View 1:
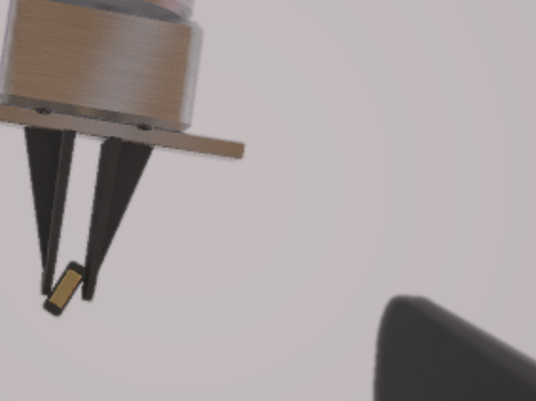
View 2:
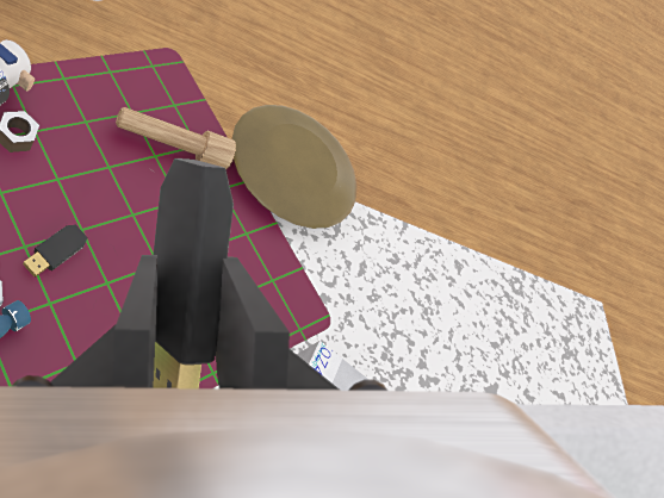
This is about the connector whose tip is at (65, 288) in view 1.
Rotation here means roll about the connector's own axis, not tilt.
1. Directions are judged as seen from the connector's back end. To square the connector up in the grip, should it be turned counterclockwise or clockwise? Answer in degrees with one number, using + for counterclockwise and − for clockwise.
-24
